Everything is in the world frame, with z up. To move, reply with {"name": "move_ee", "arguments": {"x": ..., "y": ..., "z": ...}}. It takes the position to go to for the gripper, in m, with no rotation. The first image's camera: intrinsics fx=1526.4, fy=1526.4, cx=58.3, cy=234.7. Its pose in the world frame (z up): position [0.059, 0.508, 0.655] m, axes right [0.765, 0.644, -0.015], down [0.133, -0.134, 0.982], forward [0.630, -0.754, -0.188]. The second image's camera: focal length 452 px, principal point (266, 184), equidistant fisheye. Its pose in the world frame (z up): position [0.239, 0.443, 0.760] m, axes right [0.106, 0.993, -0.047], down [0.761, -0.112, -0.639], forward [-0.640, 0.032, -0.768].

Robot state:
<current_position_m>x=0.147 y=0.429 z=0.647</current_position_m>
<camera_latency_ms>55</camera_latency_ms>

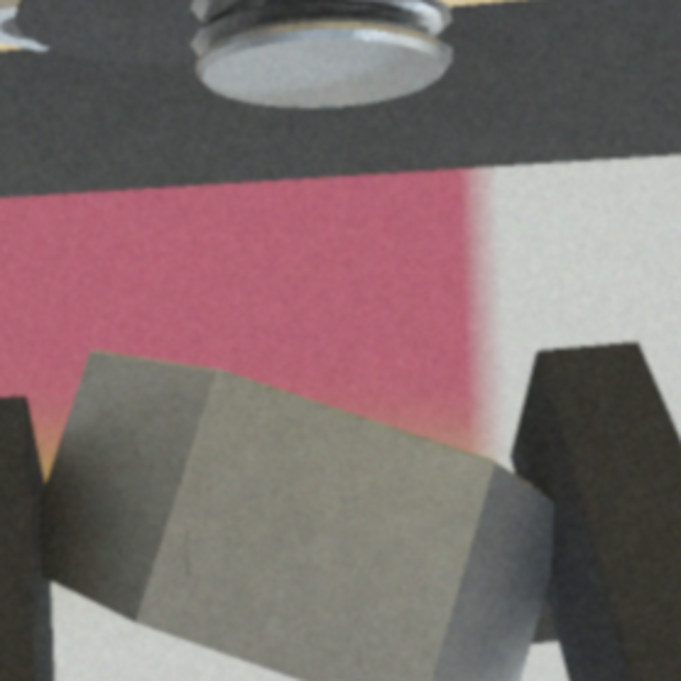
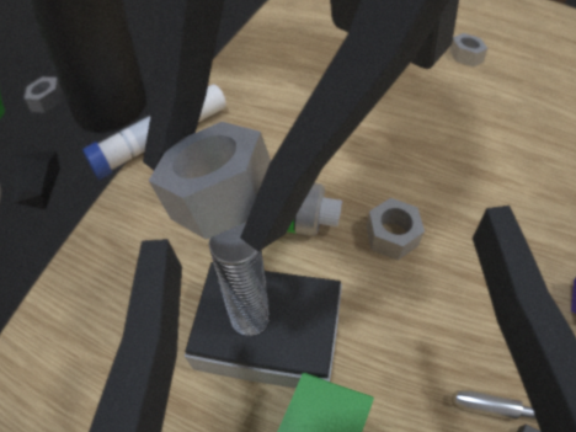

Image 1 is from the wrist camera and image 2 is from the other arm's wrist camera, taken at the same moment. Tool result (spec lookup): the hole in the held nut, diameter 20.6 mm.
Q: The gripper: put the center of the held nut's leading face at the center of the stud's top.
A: {"name": "move_ee", "arguments": {"x": 0.146, "y": 0.430, "z": 0.620}}
